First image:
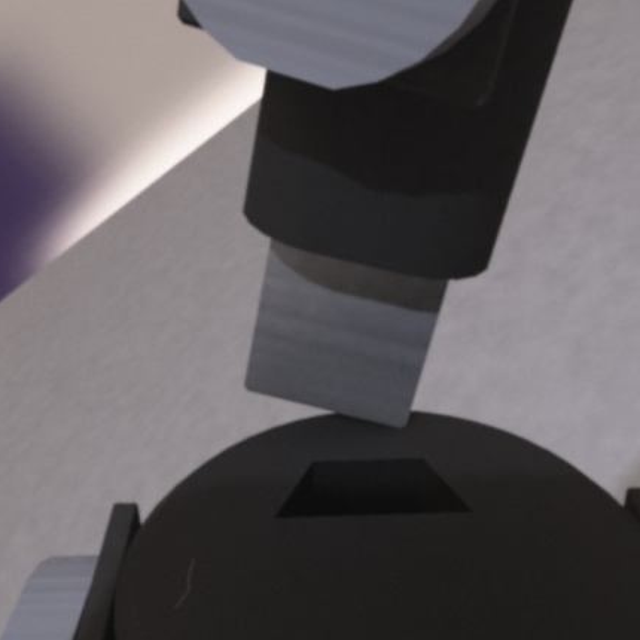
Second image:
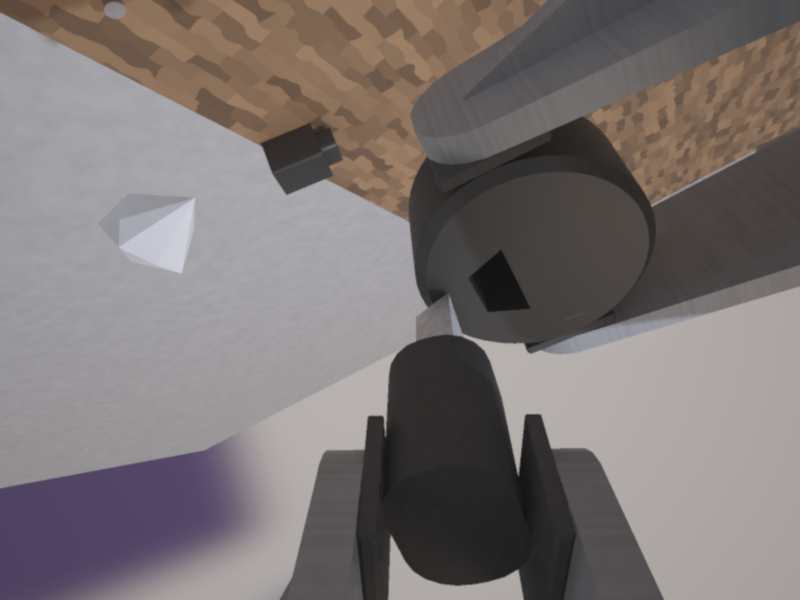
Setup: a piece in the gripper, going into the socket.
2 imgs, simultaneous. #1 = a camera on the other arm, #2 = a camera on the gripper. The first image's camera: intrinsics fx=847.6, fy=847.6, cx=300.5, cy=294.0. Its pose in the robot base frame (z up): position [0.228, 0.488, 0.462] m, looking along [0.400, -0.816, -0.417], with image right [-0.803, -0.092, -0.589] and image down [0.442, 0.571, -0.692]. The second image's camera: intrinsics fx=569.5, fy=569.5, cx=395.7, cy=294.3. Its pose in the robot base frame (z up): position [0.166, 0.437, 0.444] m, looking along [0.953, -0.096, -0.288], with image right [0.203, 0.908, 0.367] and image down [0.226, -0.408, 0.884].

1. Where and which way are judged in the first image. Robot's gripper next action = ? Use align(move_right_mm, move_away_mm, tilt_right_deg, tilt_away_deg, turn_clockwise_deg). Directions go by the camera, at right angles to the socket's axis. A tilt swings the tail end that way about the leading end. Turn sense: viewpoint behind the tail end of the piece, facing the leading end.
align(3.2, -11.1, -13, 2, -8)
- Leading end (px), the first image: (328, 390)
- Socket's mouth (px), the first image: (370, 486)
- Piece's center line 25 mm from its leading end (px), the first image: (395, 110)
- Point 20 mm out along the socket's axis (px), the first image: (368, 238)
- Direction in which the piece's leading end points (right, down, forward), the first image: [-0.18, 0.87, 0.46]
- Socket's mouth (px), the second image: (497, 288)
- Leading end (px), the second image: (441, 330)
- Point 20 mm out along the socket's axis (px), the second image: (523, 388)
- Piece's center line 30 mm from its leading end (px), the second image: (453, 469)
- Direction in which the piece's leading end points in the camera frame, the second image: [0.02, -0.50, 0.86]
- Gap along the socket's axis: 1.6 mm
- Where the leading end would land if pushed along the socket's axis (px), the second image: (440, 323)
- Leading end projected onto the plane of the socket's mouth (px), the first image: (328, 406)

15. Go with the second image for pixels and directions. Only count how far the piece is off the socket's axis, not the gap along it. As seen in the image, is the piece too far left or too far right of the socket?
Too far left

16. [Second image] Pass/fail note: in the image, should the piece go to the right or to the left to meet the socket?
To the right
